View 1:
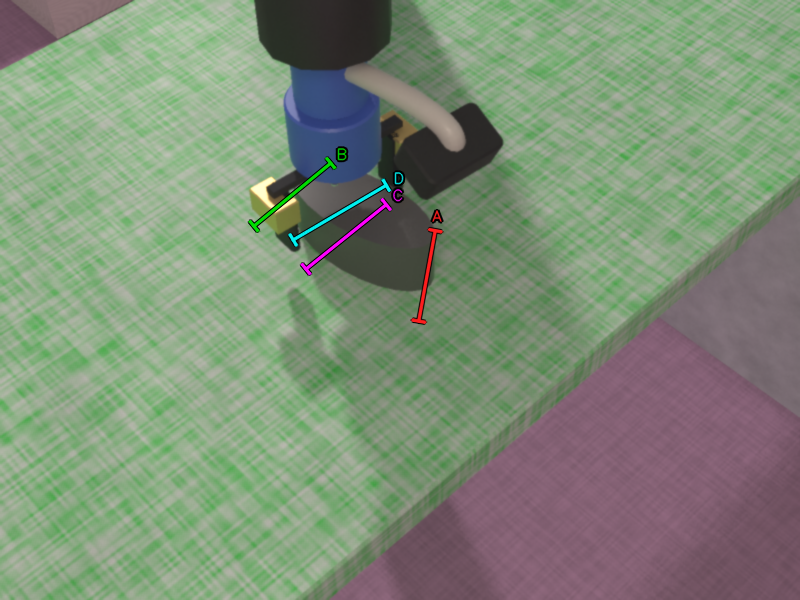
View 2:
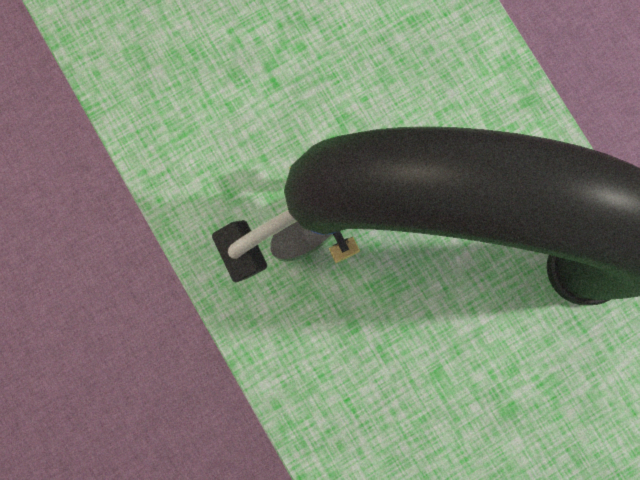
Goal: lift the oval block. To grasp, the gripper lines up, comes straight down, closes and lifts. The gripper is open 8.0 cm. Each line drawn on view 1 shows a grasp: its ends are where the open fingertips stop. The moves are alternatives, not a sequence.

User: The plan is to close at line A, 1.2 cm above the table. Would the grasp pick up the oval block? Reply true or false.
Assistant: false

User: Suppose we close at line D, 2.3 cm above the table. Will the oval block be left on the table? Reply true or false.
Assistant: false

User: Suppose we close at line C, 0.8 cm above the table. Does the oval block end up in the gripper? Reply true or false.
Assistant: true
